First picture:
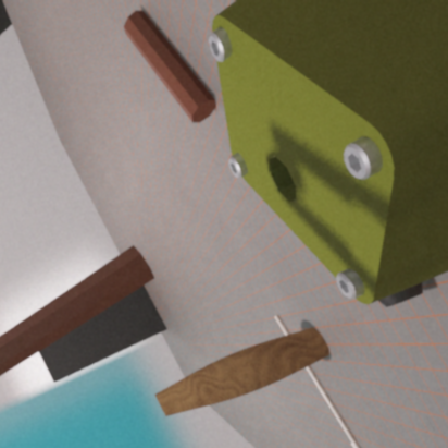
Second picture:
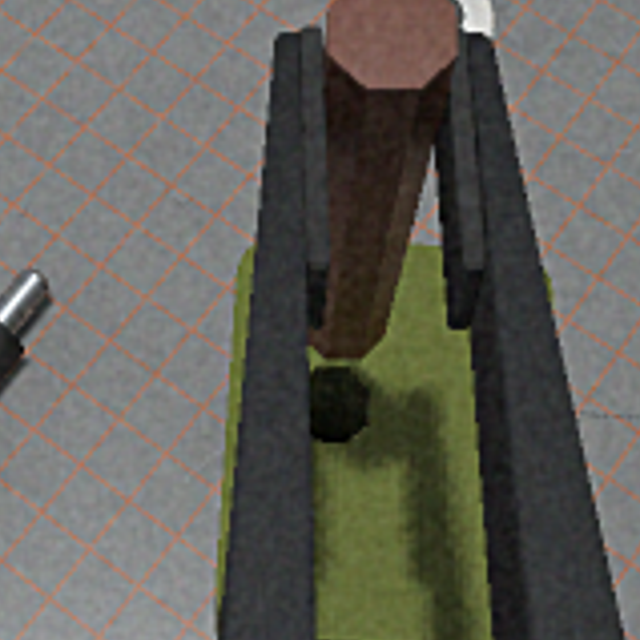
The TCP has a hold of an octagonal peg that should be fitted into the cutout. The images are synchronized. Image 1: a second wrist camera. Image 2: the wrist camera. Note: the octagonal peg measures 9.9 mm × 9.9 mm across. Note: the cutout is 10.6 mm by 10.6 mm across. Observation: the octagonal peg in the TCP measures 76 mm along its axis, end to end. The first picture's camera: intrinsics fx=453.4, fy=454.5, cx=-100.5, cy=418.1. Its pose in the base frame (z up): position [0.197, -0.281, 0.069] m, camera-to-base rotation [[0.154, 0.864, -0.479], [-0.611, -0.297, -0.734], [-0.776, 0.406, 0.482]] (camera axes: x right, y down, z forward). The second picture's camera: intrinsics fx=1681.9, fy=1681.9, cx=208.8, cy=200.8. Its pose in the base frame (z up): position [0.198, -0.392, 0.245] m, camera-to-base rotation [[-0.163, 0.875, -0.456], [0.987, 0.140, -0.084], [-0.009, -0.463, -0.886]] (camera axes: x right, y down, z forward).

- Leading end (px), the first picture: (143, 262)
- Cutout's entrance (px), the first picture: (281, 180)
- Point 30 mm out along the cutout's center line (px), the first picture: (142, 258)
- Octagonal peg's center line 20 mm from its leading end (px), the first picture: (70, 309)
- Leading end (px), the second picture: (342, 320)
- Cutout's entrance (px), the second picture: (331, 404)
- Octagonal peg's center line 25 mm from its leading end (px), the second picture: (354, 250)
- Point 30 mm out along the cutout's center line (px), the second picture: (345, 314)
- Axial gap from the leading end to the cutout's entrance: 0.0302 m
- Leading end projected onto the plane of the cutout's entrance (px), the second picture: (328, 410)
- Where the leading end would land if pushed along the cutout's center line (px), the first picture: (284, 184)

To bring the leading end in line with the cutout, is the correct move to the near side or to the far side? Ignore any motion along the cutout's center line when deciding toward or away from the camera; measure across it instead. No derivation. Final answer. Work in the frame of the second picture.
Far side

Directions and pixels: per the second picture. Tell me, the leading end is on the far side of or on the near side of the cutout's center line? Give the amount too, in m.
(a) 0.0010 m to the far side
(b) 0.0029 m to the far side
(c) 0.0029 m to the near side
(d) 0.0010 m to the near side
d

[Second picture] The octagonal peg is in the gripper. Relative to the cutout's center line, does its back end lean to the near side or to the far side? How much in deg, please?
Near side, 6.4°

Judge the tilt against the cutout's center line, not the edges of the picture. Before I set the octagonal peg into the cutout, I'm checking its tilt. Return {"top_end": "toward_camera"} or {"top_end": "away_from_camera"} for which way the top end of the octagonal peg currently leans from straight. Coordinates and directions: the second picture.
{"top_end": "toward_camera"}

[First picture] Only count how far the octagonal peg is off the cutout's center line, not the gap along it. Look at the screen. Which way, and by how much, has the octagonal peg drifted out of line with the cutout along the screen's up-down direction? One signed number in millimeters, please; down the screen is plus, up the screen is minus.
+1.0 mm
